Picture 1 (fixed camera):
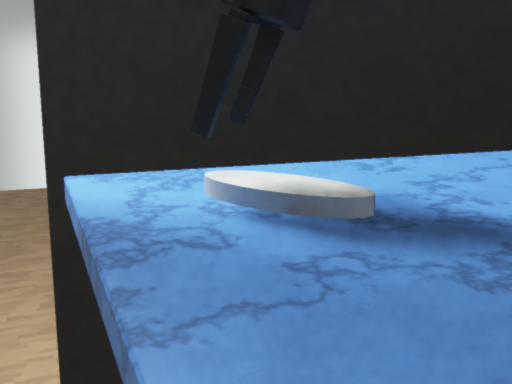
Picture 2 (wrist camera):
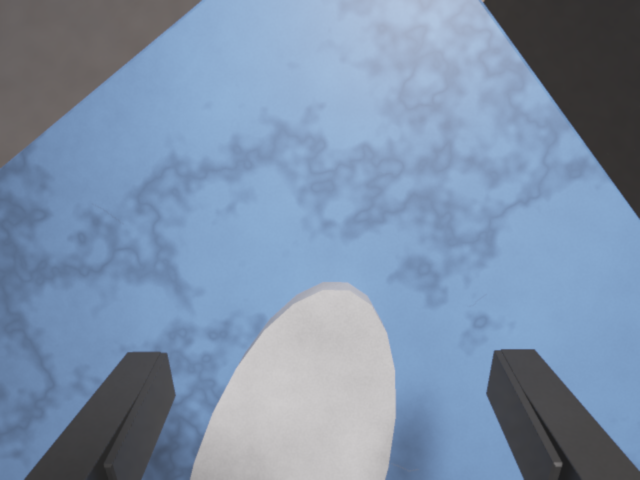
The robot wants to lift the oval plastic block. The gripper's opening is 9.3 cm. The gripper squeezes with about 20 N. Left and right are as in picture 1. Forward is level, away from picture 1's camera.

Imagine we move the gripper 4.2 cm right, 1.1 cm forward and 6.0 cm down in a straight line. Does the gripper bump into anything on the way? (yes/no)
yes
